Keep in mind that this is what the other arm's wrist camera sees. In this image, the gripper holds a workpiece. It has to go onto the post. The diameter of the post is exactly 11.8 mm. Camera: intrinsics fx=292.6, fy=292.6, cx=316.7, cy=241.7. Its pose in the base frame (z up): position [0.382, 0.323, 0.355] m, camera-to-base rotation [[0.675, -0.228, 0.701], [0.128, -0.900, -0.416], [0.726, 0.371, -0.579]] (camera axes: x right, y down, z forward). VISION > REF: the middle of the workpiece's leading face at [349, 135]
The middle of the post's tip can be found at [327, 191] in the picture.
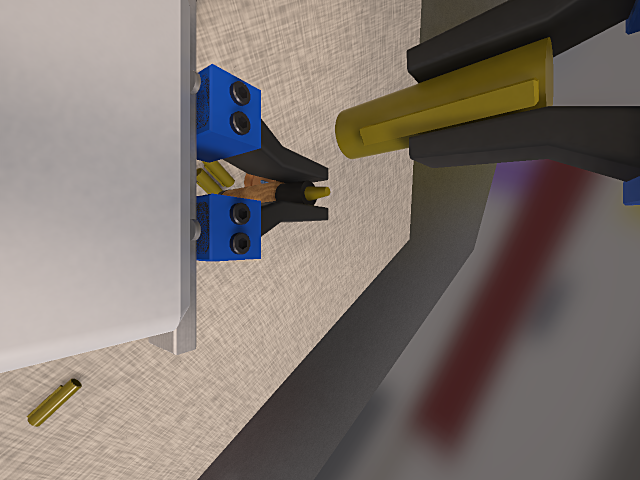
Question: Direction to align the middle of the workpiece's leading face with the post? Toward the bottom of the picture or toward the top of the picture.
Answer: Down
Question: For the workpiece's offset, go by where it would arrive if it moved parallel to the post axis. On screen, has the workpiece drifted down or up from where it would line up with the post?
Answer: Up
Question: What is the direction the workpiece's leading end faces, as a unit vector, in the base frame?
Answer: [-0.01, -0.35, -0.94]
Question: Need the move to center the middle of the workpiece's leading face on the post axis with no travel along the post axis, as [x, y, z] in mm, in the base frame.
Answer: [7.3, -16.1, 5.5]
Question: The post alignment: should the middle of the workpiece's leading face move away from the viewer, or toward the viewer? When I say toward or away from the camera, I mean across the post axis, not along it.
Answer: Away
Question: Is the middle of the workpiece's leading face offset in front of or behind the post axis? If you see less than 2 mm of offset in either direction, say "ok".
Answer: In front
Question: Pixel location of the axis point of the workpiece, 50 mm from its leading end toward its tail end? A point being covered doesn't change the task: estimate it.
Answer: [543, 81]
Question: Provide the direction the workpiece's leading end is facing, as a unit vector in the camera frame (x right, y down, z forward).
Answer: [-0.73, -0.03, 0.68]
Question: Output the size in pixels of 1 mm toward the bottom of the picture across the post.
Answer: 2.6
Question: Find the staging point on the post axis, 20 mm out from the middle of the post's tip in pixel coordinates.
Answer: [374, 185]
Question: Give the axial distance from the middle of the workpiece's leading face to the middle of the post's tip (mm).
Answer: 16.9 mm
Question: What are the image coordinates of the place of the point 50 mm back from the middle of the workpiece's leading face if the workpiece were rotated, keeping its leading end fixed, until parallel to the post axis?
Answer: [544, 83]
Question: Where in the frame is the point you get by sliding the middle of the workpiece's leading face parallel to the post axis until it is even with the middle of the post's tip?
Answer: [309, 145]
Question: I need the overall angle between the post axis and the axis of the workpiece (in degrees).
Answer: 5°
